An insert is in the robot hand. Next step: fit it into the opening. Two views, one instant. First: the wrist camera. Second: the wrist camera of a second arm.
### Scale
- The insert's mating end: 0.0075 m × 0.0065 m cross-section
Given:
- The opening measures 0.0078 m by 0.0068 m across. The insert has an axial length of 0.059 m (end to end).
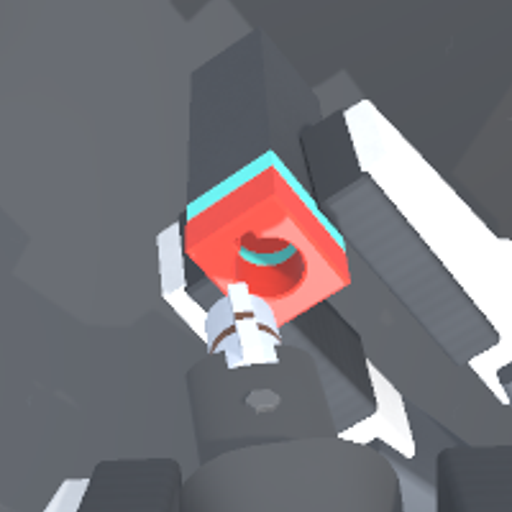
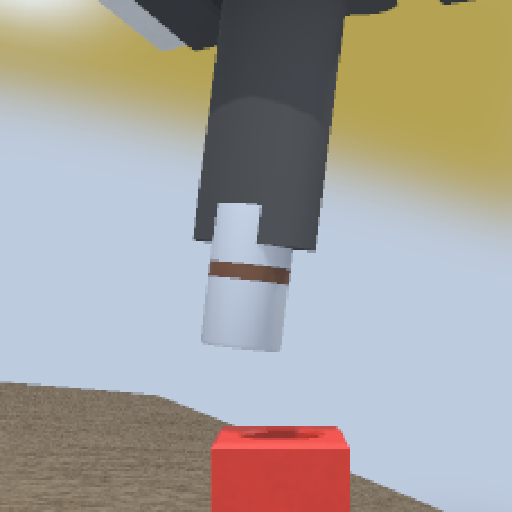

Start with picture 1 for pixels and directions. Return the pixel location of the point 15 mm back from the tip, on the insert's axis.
(261, 415)
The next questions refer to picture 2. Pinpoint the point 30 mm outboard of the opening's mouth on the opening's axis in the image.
(280, 63)
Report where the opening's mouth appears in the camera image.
(280, 433)
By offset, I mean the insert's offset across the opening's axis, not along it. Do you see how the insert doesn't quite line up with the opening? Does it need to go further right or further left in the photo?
It needs to go further right.
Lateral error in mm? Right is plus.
-3.2 mm
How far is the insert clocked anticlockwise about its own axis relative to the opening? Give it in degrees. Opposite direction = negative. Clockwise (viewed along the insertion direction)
-33
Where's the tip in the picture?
(240, 347)
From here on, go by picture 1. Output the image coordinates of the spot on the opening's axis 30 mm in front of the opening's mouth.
(285, 478)
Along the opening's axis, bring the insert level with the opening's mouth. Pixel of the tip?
(237, 281)
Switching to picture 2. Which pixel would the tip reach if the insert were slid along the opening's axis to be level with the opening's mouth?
(240, 432)
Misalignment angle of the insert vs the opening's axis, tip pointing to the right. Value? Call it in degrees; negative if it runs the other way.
-7
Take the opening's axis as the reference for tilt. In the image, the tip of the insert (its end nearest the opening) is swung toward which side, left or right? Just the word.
left
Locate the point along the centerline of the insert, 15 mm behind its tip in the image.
(262, 163)
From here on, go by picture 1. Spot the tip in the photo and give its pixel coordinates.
(239, 322)
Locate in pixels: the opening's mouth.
(269, 269)
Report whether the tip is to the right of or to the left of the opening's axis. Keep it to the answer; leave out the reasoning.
left
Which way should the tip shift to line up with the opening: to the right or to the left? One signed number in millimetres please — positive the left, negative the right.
-3.1
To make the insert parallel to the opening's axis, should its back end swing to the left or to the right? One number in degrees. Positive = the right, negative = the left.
-6
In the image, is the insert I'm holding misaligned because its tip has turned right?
No
